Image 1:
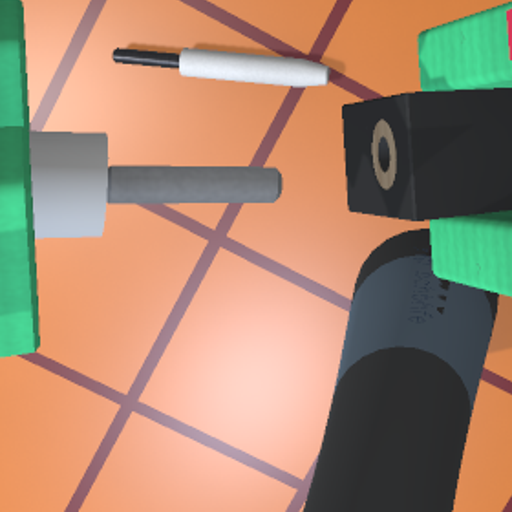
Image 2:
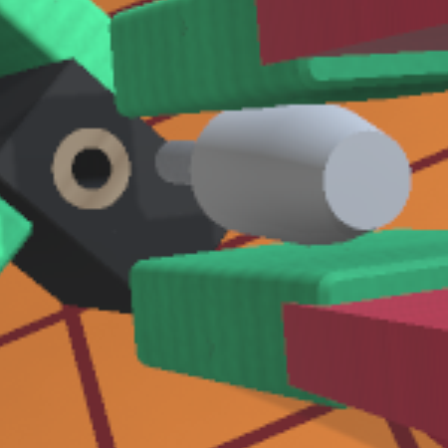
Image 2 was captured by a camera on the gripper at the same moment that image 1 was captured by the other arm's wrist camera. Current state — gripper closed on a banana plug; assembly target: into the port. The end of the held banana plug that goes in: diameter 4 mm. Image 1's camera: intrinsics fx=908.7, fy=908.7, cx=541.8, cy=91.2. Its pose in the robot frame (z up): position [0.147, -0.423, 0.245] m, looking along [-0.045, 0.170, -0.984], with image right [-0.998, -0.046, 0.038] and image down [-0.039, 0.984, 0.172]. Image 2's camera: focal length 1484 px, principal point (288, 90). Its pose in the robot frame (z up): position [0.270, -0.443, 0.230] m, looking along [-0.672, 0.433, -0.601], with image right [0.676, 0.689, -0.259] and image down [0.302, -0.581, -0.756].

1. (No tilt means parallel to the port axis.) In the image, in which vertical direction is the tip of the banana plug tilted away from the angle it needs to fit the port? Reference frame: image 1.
Down
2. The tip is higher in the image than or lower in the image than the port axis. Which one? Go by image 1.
lower
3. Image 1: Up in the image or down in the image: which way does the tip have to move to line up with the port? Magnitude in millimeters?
up, 2.4 mm
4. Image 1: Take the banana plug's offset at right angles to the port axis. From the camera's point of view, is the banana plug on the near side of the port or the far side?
The far side.
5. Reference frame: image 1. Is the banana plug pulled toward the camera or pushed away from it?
pushed
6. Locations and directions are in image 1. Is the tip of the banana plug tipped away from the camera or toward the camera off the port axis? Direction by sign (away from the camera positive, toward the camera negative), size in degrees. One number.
1
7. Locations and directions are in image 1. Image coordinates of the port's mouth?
(384, 154)
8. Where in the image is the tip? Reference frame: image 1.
(279, 184)
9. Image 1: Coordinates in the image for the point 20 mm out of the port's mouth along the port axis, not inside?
(204, 169)
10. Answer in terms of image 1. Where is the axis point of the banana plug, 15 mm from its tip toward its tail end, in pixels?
(135, 184)
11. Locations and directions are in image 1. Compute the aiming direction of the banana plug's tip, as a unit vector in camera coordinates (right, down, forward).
[0.87, 0.05, 0.49]
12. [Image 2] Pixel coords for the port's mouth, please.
(91, 168)
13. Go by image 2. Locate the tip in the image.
(173, 161)
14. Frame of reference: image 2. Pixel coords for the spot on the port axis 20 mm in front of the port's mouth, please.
(175, 162)
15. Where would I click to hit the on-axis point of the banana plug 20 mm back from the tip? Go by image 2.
(260, 169)
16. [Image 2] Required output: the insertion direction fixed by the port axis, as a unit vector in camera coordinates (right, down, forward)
[-0.48, 0.08, 0.87]
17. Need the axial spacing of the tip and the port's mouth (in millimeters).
11.7 mm
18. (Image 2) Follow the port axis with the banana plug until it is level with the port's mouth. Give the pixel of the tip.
(124, 165)
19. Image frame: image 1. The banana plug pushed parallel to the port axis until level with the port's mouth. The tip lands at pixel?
(378, 175)
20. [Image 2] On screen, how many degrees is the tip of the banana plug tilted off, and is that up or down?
4°, up
